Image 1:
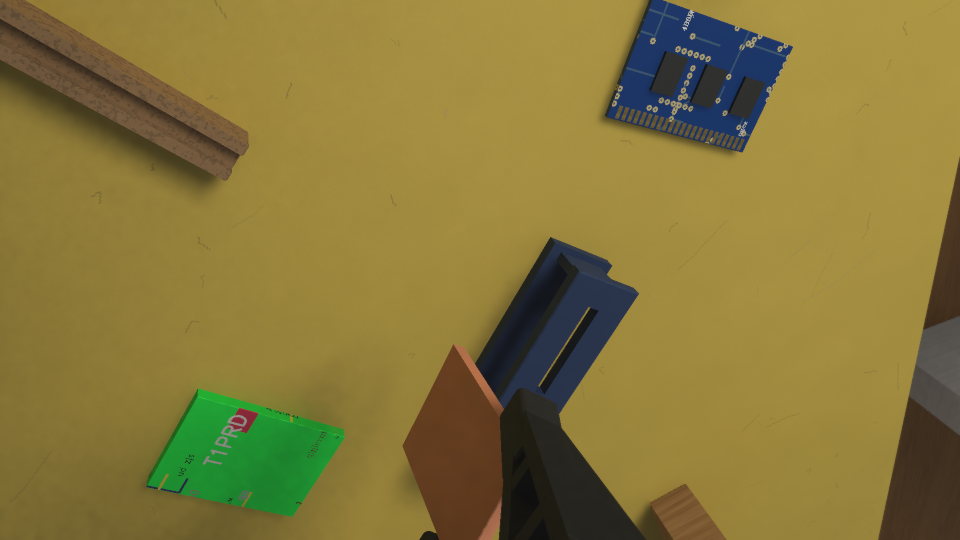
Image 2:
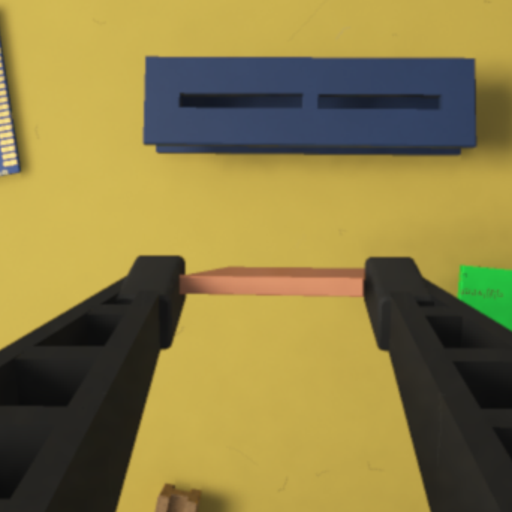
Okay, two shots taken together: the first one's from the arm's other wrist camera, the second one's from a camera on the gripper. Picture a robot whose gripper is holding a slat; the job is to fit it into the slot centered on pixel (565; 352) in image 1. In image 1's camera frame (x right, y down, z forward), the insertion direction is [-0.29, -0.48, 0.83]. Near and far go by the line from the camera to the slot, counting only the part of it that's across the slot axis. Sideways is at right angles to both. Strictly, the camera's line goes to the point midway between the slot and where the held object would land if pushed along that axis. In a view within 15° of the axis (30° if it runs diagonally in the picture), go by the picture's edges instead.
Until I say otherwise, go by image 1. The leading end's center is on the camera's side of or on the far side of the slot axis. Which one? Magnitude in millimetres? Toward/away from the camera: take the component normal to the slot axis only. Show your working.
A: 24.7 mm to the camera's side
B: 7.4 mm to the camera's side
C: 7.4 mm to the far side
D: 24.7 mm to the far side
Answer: Leading end at [432, 396], slot at [565, 352]
Gap along the axis ≈ 17.4 mm
Pushed straight in, it lands at [417, 356]
Its miss has a component of 67.1 px towards the camera
Scale that way ≈ 2.72 px/mm
Offset = 67.1 / 2.72 = 24.7 mm
So: A
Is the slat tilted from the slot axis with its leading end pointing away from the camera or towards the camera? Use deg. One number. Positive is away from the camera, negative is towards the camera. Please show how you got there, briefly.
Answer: Leading end at [432, 396]
30 mm back along its center line: [472, 476]
If it were straight, that would be at [465, 486]
The difference has a component of 5.6 px towards the camera
At about 3.23 px/mm, that's 5.6 / 3.23 = 1.7 mm
Its rear end leans asin(1.7 / 30) = 3° that way, so its leading end points away from the camera
So: 3
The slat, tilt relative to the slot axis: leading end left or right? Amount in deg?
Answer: left, 4°
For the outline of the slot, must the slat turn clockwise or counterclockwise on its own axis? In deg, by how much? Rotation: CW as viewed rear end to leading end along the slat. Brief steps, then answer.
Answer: Across its leading end, its midline runs from [407, 446] to [458, 345]
Matched to the slot, that would run from [407, 446] to [458, 345]
So it's rolled about 0°
So: 0°
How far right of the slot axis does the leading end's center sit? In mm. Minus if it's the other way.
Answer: -37.2
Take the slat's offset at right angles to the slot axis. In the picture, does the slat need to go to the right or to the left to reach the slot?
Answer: It needs to go to the right.
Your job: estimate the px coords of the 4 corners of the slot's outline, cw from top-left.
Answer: [588, 307], [598, 310], [544, 394], [534, 391]
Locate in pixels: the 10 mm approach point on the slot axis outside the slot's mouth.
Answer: [580, 372]
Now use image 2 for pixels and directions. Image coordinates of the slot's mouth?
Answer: [240, 100]
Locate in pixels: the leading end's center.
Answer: [295, 274]
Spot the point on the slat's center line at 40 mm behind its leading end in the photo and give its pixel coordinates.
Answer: [272, 284]
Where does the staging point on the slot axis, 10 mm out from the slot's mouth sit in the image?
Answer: [237, 92]
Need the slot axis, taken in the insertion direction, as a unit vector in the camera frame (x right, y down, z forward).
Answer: [0.03, 0.09, 1.00]
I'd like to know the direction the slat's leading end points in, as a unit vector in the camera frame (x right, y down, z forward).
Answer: [0.12, 0.09, 0.99]
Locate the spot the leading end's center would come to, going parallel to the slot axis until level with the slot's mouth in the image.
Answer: [295, 270]
